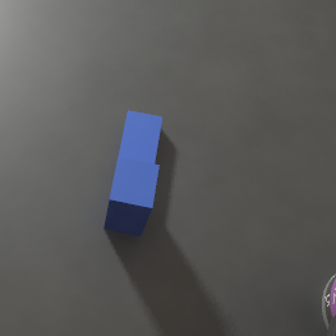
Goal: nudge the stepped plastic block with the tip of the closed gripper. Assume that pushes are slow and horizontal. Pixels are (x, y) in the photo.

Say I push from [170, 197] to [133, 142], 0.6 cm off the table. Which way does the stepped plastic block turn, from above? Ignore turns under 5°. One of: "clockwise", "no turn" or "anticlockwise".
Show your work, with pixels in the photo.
In the photo, it goes mostly up.
The center of mass is at [132, 181]. Projected to the push's height, it's at [130, 190].
The push's line passes right of the center of mass.
Pushing up, right of the center of mass, turns it counterclockwise.
Answer: anticlockwise
